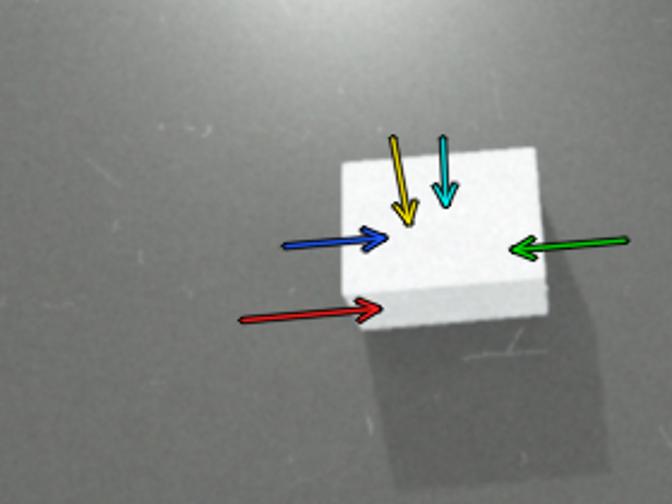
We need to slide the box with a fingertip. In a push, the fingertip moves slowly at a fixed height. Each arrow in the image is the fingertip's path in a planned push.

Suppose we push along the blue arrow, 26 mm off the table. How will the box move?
It slides along with almost no turn.

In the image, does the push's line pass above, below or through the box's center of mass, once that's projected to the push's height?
Through it

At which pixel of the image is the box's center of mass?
(446, 240)

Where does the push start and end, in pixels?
From (284, 246) to (383, 238)
